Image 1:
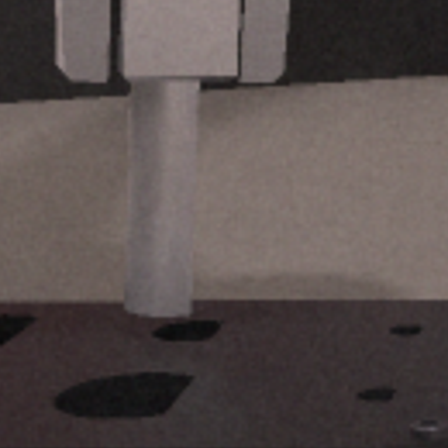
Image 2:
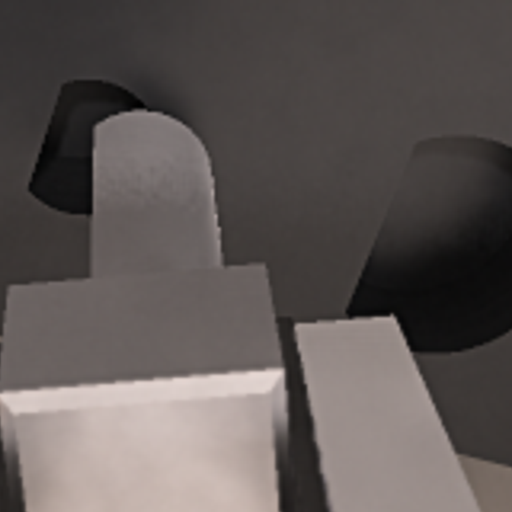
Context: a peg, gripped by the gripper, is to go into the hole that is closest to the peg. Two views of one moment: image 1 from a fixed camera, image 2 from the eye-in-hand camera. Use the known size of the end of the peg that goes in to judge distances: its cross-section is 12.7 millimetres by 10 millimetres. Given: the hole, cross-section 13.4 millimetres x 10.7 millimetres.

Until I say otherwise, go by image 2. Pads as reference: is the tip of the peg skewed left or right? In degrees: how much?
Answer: 0°
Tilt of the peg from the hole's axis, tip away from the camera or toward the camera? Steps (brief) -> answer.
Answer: If it were straight, the peg would be seen about 24° from end-on
It's seen about 22° from end-on
Its rear end leans 24 - 22 = 2° toward the camera, so its tip points away from the camera
=> away
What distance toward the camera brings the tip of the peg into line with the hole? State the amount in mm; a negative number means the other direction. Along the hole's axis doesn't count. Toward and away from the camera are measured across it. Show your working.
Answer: Image 2: tip at (140, 177), hole at (86, 148)
Image 1: tip at (163, 306), hole at (193, 330)
Let g be the gap along the axis, d the offset away from image 2's camera, and s the offset to the right in image 2
s ≈ 4.4 mm
In image 2 it looks 3.2 mm out along the axis: 0.39 g + 0.92 d - 0.03 s = 3.2
In image 1 it looks 4.3 mm out along the axis: 0.97 g + 0.24 d - 0.05 s = 4.3
Solving: g = 4.2 mm, d = 1.8 mm
=> 1.8
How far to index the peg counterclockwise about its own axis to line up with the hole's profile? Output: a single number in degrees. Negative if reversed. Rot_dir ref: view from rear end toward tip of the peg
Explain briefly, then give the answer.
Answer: Across its tip, its midline runs from (84, 182) to (195, 172)
Matched to the hole, that would run from (87, 161) to (192, 193)
So it's rolled about 24° counterclockwise
=> -24
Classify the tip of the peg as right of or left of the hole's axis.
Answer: right
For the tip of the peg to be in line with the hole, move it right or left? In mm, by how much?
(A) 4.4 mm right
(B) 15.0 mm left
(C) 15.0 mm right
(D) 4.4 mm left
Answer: D
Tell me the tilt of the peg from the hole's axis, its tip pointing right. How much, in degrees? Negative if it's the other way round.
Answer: 3
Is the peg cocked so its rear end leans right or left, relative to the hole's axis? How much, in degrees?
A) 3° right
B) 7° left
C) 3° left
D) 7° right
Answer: C
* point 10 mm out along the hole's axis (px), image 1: (191, 271)
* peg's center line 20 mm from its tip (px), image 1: (167, 186)
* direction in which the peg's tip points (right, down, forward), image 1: [-0.05, 0.99, 0.10]
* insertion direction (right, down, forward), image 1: [0.02, 1.00, 0.09]
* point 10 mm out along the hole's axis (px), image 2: (92, 193)
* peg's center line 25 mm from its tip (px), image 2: (144, 299)
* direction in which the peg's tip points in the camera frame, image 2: [0.02, -0.38, 0.92]
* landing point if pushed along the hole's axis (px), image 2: (136, 159)
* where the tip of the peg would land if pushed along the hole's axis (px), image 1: (164, 331)
